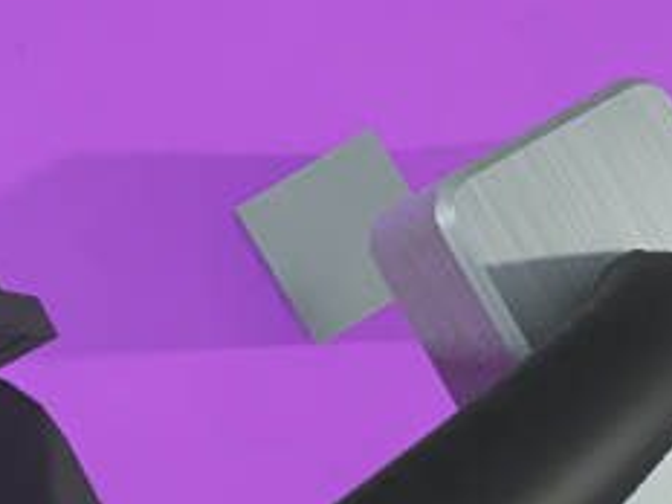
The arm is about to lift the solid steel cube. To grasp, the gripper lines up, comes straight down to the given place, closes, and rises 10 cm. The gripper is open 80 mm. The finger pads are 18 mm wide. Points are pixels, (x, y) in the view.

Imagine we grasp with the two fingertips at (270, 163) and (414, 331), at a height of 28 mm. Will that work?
Yes.
